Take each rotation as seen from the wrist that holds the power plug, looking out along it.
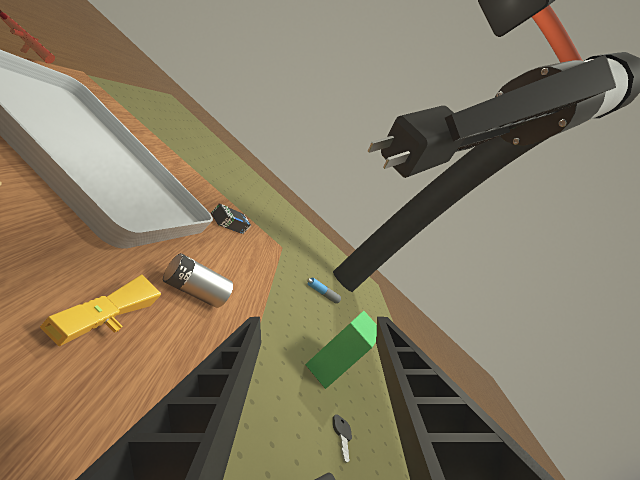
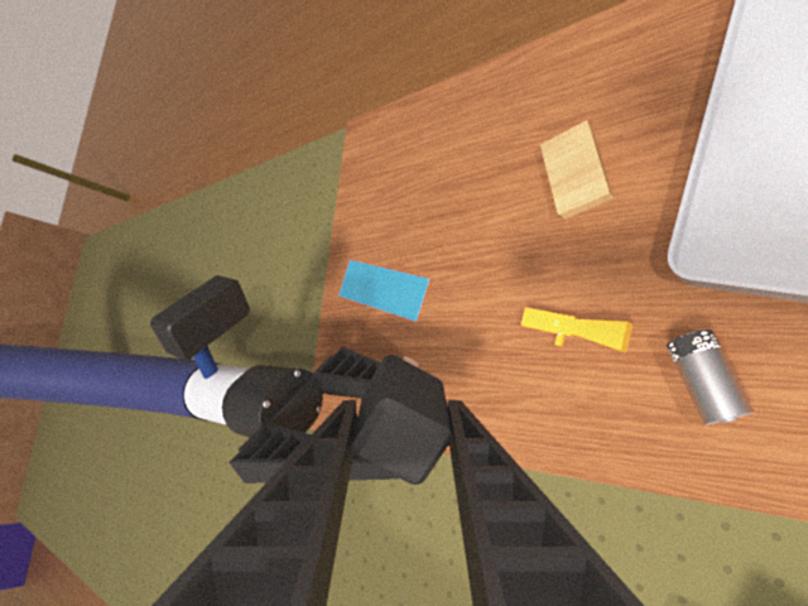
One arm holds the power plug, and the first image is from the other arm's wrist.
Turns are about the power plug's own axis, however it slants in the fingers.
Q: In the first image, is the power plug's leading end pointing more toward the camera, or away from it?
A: toward
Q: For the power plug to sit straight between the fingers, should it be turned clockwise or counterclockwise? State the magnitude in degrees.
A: counterclockwise, 30°
